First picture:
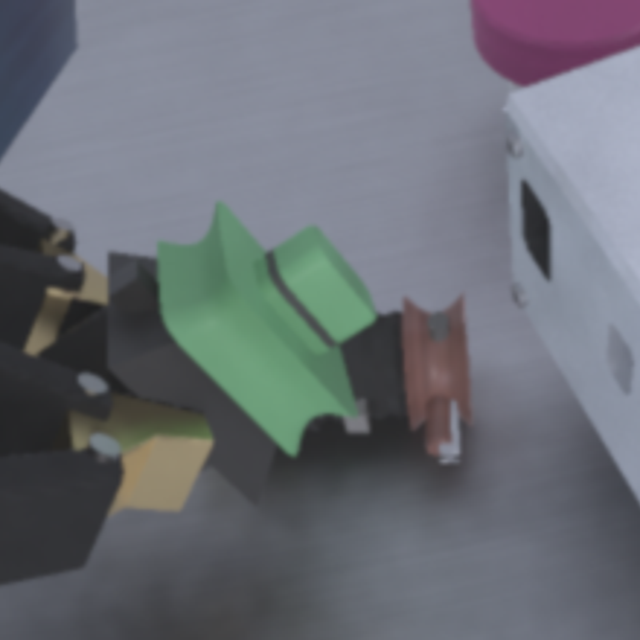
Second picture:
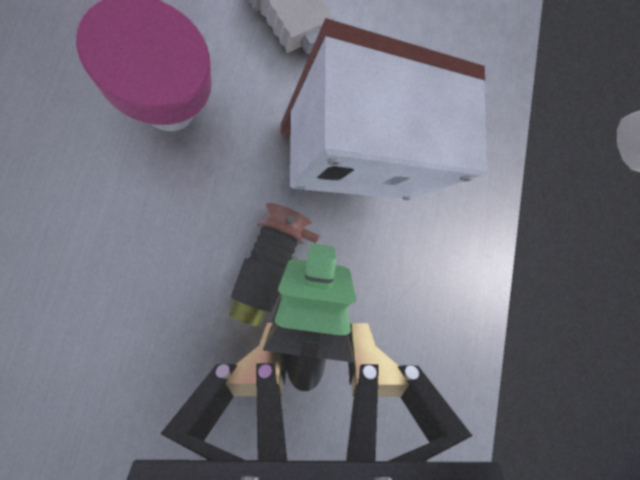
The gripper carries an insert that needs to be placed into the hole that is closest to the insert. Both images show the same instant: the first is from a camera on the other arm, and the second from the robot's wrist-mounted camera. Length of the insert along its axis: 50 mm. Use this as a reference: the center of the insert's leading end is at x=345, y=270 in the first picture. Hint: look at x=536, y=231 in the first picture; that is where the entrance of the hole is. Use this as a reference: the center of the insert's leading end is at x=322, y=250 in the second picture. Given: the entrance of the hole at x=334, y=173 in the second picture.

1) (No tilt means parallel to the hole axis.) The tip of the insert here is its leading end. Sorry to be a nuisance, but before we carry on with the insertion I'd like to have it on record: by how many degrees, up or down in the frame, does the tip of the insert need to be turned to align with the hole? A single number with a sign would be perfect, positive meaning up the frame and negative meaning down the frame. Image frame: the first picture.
-12.0°
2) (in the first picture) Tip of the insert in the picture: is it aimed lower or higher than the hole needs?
higher
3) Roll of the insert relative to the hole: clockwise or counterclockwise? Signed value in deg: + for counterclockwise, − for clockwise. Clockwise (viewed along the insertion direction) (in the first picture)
+18.5
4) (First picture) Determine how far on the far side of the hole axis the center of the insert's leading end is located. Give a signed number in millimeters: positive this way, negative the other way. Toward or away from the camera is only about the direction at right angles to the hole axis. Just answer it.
+2
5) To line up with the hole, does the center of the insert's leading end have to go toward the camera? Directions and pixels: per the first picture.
yes
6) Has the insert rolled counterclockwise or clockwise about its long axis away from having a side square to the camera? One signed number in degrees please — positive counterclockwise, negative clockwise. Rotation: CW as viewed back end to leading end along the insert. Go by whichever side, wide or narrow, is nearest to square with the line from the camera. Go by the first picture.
-32.8
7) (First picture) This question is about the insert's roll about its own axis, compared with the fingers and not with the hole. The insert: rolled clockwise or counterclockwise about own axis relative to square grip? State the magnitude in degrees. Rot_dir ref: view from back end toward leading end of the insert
1.3° counterclockwise
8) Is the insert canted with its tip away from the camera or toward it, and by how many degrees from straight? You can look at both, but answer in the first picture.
Tip toward the camera, 17.6°
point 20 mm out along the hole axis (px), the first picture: x=426, y=274
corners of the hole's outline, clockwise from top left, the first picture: x=520, y=171, x=551, y=217, x=551, y=288, x=522, y=243
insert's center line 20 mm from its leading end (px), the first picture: x=246, y=334
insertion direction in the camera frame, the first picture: [0.92, -0.33, 0.18]
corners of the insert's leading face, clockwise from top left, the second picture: x=310, y=242, x=335, y=246, x=336, y=260, x=308, y=256
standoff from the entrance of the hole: 32 mm
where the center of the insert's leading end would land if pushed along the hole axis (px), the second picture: x=323, y=171
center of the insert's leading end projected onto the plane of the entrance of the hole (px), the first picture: x=521, y=203
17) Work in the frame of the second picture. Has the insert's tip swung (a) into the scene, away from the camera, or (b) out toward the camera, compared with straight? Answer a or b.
b
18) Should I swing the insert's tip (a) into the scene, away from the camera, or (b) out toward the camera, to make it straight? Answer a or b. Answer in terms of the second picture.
a
